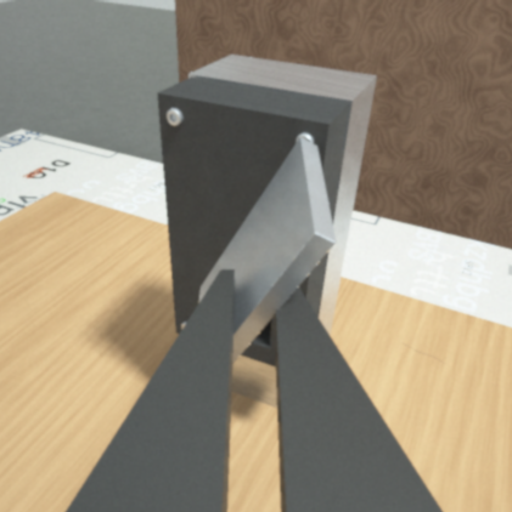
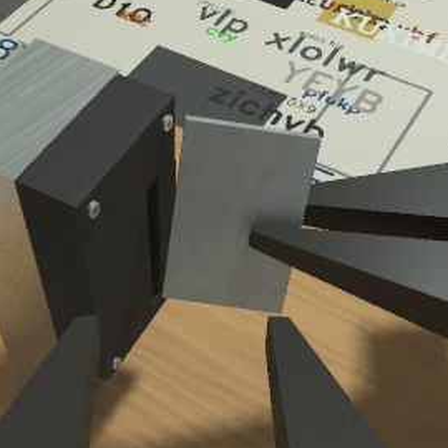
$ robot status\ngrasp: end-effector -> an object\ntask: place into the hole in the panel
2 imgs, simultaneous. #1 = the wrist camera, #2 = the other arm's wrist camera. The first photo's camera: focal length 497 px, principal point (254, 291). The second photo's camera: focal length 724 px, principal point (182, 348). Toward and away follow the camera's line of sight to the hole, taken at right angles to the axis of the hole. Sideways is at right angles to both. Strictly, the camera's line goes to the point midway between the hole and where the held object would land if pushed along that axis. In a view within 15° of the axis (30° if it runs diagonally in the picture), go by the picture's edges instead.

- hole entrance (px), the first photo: (265, 279)
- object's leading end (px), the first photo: (252, 224)
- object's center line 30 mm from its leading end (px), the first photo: (251, 300)
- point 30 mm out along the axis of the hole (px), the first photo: (223, 337)
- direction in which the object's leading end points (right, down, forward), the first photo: [0.00, -0.68, 0.73]
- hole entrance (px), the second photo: (155, 247)
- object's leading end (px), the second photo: (173, 211)
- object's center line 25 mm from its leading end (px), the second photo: (254, 223)
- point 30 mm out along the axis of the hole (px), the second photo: (235, 283)
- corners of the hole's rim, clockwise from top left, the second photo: (157, 180), (161, 292), (153, 302), (147, 191)
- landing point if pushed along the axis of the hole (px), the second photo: (149, 201)
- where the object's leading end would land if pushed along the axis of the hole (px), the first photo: (263, 211)
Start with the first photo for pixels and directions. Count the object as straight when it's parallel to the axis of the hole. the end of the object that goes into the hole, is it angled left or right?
left
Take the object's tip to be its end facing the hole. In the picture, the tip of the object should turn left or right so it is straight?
right
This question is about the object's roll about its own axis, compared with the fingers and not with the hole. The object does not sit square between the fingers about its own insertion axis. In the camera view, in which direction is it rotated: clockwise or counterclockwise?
Clockwise
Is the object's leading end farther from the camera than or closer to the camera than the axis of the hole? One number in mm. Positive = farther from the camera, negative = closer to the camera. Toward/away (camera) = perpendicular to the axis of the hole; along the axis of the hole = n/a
-19.6
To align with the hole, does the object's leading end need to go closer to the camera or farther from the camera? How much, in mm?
farther, 19.6 mm
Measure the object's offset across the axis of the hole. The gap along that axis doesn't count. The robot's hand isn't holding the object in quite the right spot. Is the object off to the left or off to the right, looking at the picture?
It's off to the left.
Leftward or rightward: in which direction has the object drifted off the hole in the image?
Leftward
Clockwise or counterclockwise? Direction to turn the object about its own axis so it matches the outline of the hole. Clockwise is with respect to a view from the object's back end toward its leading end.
counterclockwise
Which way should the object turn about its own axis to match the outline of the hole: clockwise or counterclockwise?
counterclockwise
